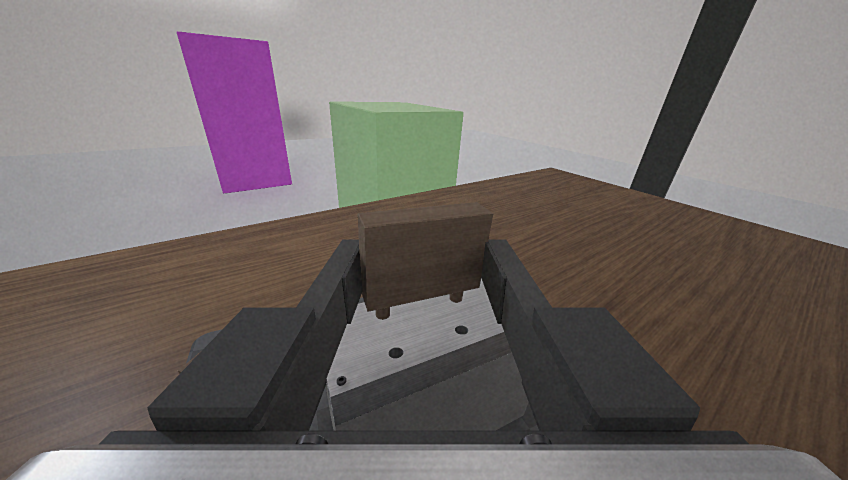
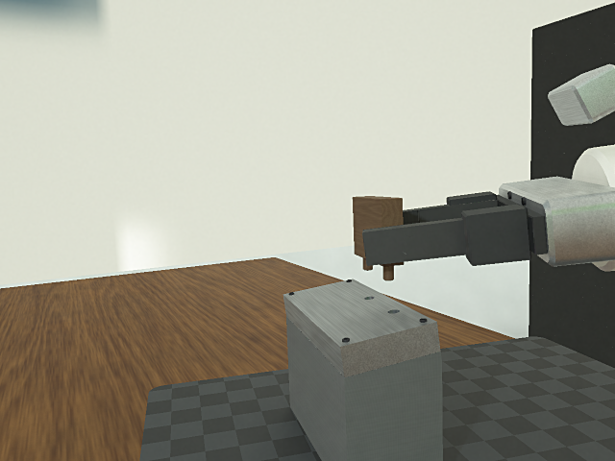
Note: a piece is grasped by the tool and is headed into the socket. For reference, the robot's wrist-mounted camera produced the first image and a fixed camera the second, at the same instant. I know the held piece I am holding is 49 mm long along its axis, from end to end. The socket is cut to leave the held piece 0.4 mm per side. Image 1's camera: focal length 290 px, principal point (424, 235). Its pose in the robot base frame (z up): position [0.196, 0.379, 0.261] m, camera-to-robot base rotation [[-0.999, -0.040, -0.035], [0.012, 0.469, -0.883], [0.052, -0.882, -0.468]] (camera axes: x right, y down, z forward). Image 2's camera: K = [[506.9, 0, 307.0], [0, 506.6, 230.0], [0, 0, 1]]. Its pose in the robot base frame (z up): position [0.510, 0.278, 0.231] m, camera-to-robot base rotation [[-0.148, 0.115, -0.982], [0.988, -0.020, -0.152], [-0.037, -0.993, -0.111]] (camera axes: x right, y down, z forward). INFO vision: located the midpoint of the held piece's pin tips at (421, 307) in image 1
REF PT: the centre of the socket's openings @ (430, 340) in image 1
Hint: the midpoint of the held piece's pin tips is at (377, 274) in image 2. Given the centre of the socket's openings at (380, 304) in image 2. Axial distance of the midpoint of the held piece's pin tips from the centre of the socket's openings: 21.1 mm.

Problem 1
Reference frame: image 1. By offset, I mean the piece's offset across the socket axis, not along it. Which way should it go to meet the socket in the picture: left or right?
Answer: Right
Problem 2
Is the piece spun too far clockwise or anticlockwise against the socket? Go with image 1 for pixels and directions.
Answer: clockwise
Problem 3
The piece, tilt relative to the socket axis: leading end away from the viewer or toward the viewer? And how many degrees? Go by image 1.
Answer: away, 5°
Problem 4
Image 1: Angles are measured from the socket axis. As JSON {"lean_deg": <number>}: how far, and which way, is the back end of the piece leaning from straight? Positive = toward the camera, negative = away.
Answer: {"lean_deg": 5}
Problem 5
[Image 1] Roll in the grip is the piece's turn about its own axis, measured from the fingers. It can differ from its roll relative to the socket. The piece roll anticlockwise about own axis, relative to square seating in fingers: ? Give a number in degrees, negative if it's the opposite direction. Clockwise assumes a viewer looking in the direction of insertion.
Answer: +22
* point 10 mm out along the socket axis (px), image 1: (430, 324)
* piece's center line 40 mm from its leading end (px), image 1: (426, 232)
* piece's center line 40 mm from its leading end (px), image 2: (375, 211)
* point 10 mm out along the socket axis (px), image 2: (378, 289)
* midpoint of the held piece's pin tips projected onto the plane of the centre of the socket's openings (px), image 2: (381, 306)
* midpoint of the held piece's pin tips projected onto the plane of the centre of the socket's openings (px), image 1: (421, 341)
